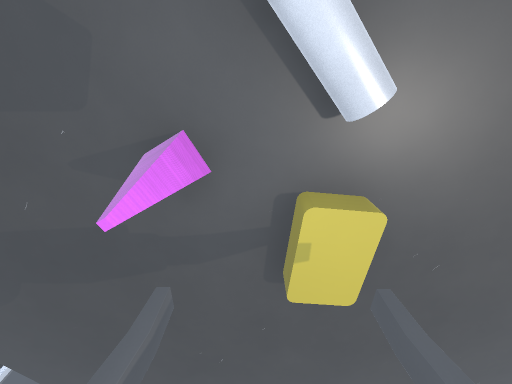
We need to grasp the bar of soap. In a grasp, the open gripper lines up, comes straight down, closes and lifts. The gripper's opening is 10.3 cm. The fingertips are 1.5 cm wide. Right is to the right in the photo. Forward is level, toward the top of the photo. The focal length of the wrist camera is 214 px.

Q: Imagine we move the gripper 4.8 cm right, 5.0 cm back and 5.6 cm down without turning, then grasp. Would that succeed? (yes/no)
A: yes

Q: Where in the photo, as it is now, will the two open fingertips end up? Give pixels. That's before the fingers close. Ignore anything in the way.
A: (262, 283) and (384, 284)

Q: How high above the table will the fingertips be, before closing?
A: 1.2 cm

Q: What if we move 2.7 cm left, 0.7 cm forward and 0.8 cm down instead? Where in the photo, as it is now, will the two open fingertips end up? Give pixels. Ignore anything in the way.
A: (124, 275) and (318, 277)

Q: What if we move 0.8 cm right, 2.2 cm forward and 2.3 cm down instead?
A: (194, 235) and (374, 237)

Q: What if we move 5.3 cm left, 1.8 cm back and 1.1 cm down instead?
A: (92, 303) and (267, 305)

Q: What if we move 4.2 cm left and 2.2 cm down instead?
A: (115, 266) and (285, 268)

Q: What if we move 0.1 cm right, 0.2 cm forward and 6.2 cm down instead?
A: (201, 227) and (334, 229)

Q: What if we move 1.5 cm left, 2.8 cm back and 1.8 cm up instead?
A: (137, 370) and (347, 371)
